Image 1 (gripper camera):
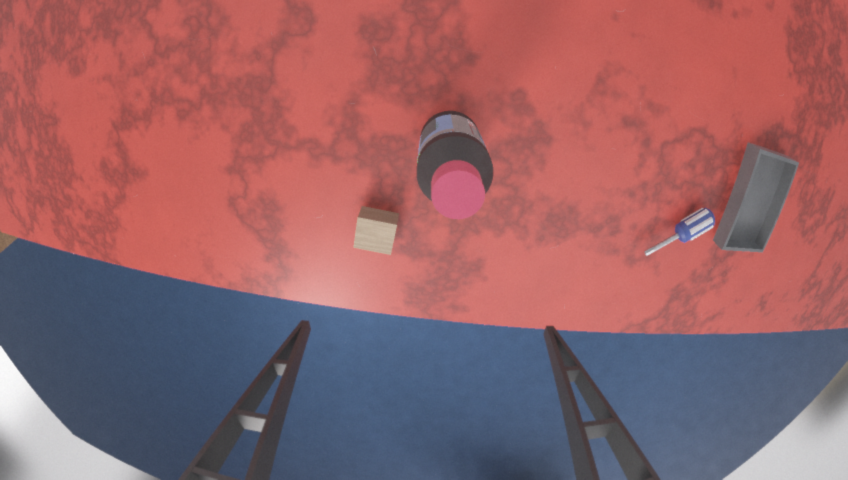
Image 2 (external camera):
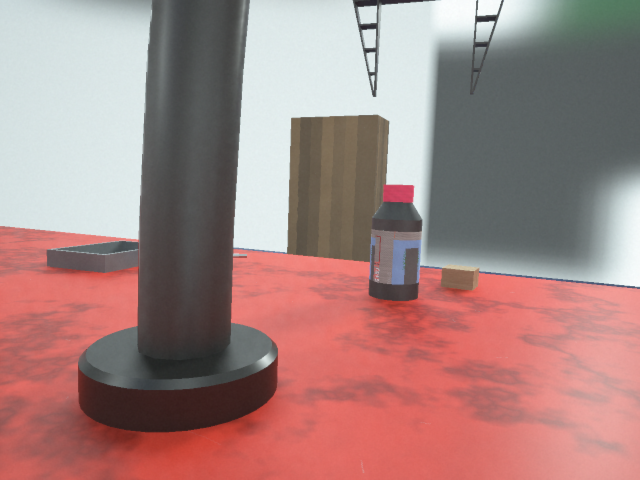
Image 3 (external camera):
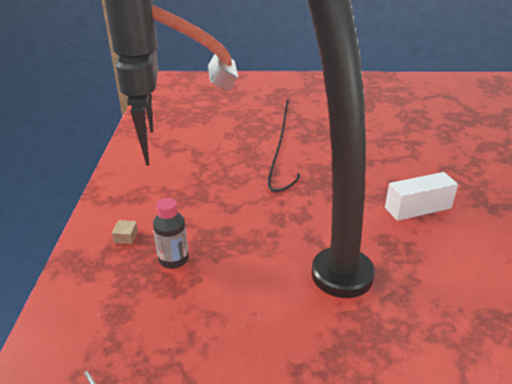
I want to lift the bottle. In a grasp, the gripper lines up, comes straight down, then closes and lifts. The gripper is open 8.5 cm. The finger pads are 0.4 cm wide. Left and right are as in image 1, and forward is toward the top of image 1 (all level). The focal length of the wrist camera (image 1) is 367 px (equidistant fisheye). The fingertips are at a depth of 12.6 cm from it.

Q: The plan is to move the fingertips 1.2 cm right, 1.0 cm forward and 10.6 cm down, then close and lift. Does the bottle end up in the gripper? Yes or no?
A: Yes

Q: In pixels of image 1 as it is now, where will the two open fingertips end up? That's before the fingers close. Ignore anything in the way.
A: (377, 181) and (522, 185)

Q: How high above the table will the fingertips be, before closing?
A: 8.0 cm
